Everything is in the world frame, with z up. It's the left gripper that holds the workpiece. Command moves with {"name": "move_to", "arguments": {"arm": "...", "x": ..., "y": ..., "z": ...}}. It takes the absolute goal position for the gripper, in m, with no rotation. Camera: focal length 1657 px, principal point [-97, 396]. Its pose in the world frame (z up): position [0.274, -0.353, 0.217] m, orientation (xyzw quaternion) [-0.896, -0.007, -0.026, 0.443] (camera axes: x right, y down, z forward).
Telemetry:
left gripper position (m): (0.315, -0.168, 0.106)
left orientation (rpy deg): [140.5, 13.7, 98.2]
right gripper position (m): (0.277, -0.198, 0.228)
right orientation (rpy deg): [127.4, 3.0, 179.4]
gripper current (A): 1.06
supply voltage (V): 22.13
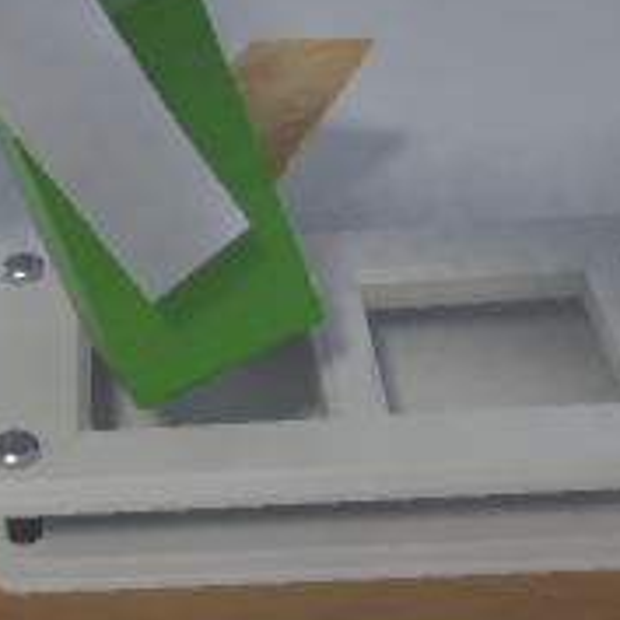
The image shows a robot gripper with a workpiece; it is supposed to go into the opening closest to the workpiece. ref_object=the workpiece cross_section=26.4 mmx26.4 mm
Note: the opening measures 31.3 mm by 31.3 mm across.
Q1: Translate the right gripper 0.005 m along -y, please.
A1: {"name": "move_to", "arguments": {"arm": "right", "x": 0.277, "y": -0.203, "z": 0.228}}

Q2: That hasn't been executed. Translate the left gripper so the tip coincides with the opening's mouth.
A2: {"name": "move_to", "arguments": {"arm": "left", "x": 0.317, "y": -0.164, "z": 0.100}}
